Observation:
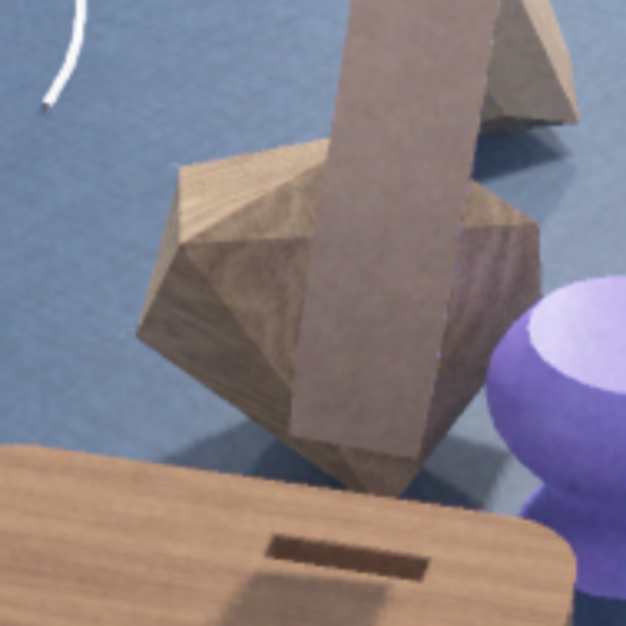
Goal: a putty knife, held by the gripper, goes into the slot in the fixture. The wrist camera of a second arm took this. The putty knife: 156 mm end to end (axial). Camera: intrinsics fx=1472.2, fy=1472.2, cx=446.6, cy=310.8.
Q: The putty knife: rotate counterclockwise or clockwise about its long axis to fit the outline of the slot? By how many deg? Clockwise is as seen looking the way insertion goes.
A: clockwise, 4°

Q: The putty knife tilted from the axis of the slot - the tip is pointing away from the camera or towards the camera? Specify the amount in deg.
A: towards, 19°

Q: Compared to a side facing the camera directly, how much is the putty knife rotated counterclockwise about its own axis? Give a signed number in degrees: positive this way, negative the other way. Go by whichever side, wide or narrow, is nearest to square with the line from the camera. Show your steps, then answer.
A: Across its tip, its midline runs from (289, 434) to (417, 458)
Square to the camera, that would run from (288, 436) to (417, 456)
So it's rolled about 7° clockwise
=> -7

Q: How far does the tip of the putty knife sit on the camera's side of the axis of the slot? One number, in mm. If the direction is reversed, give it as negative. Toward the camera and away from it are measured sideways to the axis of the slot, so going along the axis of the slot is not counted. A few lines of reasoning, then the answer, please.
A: Tip at (353, 446), slot at (346, 556)
Gap along the axis ≈ 10.8 mm
Pushed straight in, it lands at (352, 538)
Its miss has a component of 18.6 px away from the camera
Scale that way ≈ 6.02 px/mm
Offset = 18.6 / 6.02 = 3.1 mm
=> -3.1

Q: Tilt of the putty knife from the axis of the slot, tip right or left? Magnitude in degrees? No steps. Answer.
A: left, 8°
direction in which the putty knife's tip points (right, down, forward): [-0.17, 0.98, 0.14]
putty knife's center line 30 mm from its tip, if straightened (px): (356, 155)
